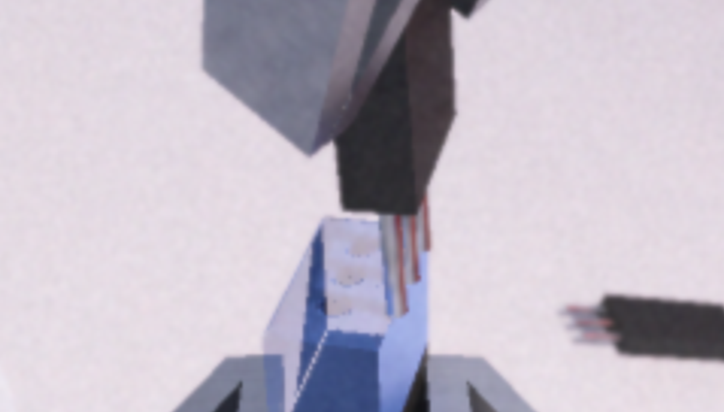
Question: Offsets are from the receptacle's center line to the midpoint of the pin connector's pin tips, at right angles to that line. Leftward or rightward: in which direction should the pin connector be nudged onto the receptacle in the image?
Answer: Leftward

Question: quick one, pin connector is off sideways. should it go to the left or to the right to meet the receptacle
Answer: to the left

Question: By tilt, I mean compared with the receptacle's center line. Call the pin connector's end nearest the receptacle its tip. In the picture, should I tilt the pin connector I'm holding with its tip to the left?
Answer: Yes

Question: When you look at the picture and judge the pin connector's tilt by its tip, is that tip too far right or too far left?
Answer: The tip is too far right.

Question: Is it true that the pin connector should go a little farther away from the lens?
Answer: Yes
